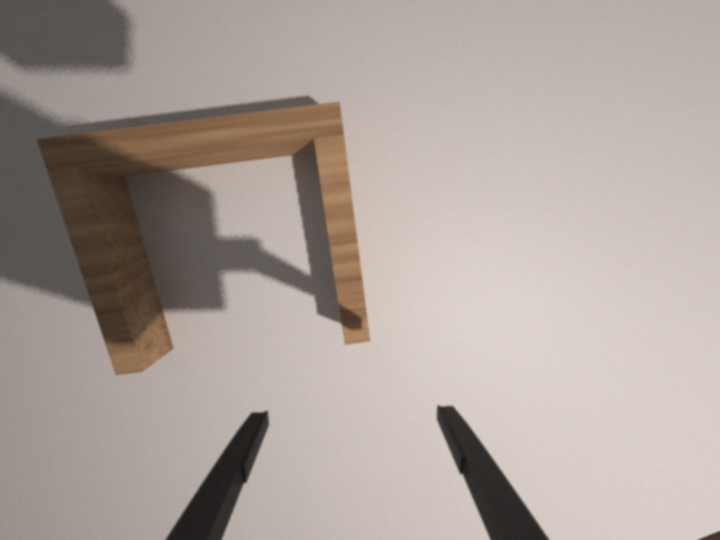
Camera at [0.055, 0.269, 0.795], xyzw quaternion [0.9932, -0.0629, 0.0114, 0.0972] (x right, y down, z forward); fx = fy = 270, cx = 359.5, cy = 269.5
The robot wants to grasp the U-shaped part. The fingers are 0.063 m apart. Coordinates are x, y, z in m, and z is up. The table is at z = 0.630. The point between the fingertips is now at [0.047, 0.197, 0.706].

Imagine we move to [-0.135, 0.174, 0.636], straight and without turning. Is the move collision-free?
Yes

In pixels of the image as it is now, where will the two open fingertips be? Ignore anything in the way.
[22, 407] and [124, 403]

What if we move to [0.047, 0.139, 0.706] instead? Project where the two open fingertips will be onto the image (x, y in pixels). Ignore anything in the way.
[295, 538] and [445, 531]

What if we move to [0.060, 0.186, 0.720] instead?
[301, 471] and [489, 463]
